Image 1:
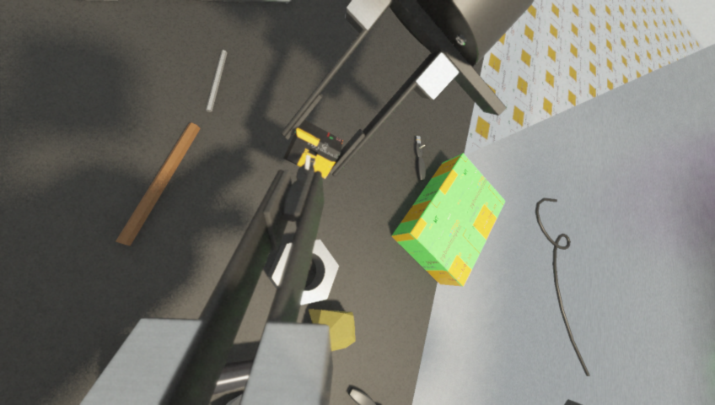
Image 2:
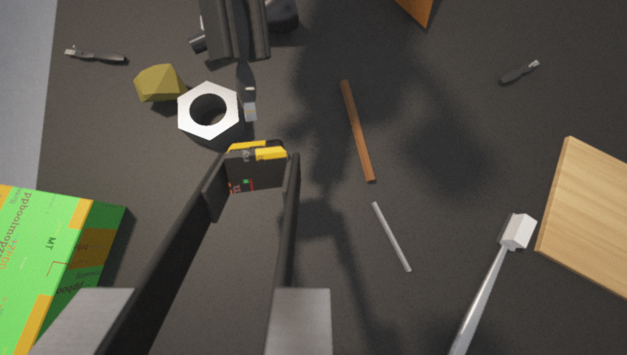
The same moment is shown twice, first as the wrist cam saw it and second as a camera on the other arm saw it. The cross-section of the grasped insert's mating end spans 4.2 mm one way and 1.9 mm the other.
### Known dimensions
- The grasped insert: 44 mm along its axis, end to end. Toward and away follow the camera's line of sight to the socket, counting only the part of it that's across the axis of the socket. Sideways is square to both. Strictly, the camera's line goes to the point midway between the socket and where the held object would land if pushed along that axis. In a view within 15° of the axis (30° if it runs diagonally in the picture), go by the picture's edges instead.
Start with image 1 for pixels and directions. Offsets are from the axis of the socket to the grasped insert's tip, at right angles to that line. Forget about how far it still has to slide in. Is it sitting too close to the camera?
Yes
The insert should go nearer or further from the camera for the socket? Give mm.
Further, 2.8 mm.
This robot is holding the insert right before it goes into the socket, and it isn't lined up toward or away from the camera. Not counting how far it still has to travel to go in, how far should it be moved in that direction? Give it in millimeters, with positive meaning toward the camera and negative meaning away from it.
-2.8 mm
